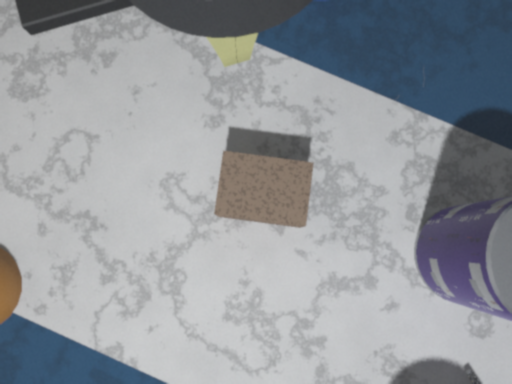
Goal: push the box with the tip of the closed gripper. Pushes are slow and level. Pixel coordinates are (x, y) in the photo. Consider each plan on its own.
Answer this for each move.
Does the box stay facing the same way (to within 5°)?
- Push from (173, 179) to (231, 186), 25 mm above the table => Yes
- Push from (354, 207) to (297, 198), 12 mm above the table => Yes
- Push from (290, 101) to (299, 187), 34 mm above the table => No
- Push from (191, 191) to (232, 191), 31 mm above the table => Yes
